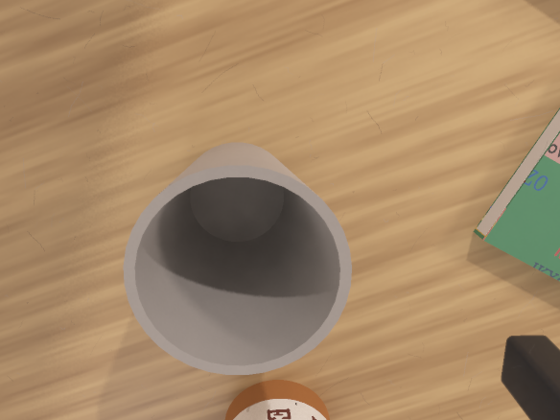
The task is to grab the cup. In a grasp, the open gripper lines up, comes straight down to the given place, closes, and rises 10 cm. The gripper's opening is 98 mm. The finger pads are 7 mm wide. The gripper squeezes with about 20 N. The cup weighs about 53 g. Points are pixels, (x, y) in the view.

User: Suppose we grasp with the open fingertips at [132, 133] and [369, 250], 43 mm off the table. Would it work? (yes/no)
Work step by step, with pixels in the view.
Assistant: Way in: clear.
The fingers overlap it by 42 mm from their tips.
Width at the pads: 63 mm
Once gripped, the pads press on it about 10° from head-on.
Weight: about 53 g
Center of mass: [237, 226], 15 mm horizontally from the middle of where it's gripped
The pads can hold that.
Answer: yes
